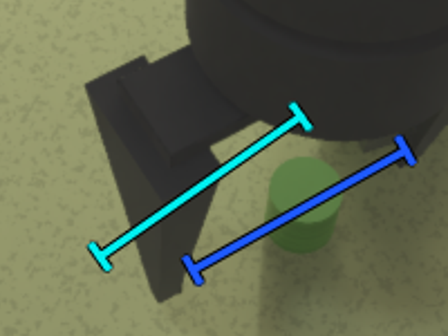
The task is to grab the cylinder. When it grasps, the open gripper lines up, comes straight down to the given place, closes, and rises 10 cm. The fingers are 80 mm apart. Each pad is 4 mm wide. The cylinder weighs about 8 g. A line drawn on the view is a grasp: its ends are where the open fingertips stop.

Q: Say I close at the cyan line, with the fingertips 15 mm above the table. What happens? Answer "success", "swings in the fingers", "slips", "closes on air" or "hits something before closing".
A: closes on air
